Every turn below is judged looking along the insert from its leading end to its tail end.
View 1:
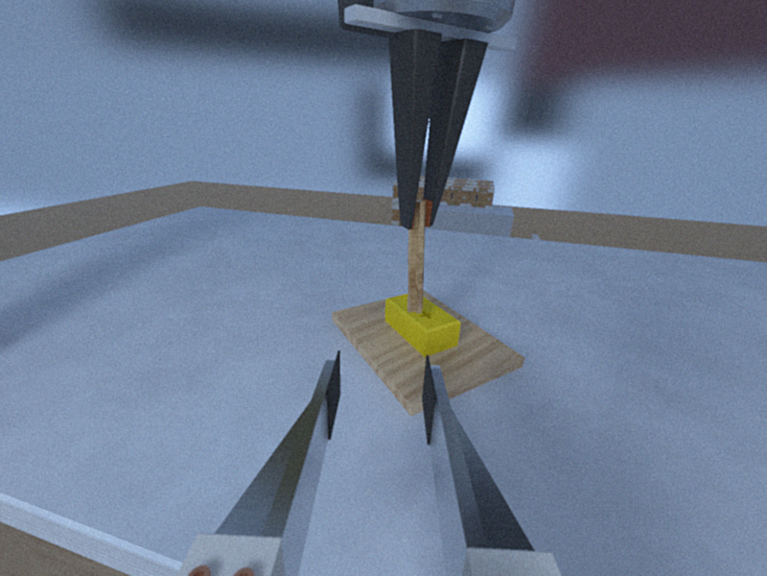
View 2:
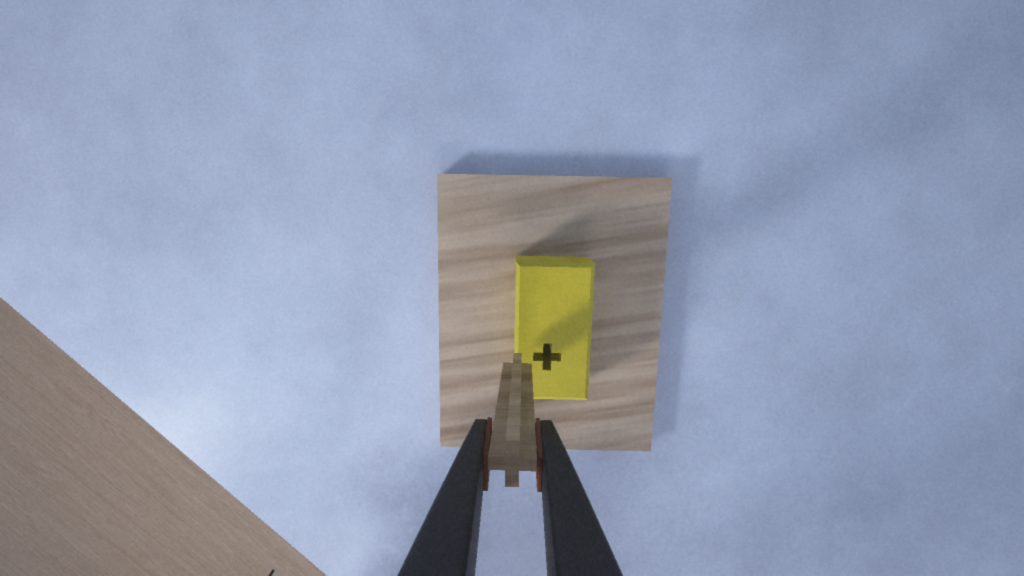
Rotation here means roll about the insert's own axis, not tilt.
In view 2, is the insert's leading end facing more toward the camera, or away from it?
Away
